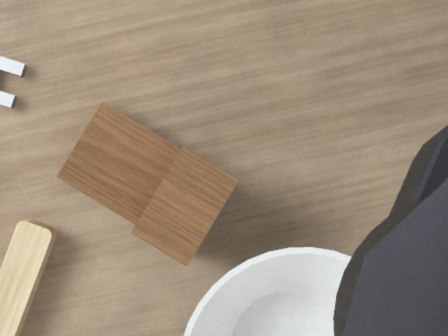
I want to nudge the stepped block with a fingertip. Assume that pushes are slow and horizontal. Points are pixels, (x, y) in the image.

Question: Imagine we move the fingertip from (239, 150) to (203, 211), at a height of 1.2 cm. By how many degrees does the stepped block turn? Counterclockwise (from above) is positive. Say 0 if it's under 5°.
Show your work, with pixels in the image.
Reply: In the image, it goes mostly down.
The center of mass is at (163, 191).
The push's line passes right of the center of mass.
Pushing down, right of the center of mass, turns it clockwise.
Answer: -23
